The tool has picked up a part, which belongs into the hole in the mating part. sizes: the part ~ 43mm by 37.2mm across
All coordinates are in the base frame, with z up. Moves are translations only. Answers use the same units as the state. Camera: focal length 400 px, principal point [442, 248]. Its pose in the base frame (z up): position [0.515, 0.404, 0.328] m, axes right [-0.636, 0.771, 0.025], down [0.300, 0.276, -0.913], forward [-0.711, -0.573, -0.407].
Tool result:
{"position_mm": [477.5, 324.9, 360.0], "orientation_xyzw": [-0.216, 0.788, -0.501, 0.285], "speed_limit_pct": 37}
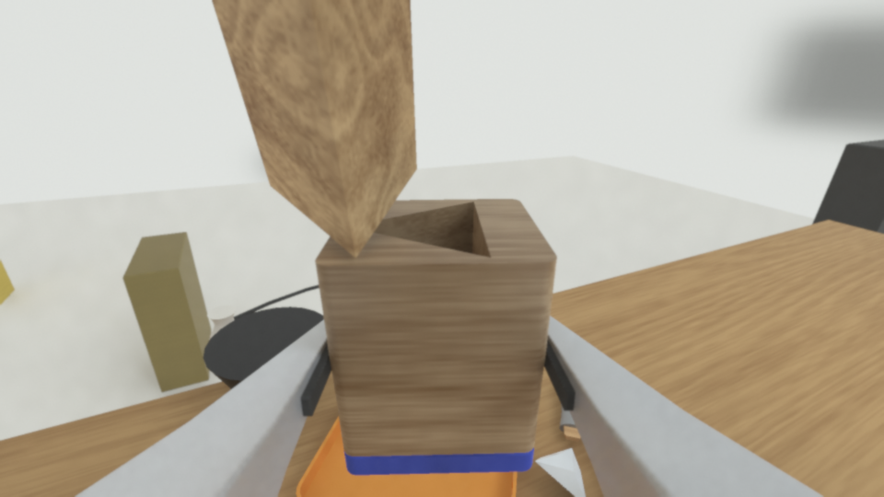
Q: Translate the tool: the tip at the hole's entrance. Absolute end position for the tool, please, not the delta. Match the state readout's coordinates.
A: [463.1, 344.3, 354.2]
